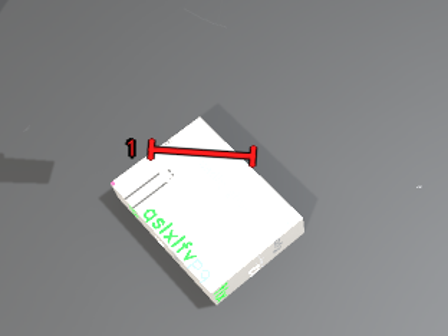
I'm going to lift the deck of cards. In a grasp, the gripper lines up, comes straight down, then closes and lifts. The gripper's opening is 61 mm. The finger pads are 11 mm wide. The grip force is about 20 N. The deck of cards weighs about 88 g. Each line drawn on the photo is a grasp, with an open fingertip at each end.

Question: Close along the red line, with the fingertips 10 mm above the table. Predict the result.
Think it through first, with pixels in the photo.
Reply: Open fingertips: (151, 149) and (252, 156)
Way in: clear.
The fingers overlap it by 9 mm from their tips.
They meet a corner or a slope.
That's too steep for friction to hold.
Answer: It slips out as the fingers close.
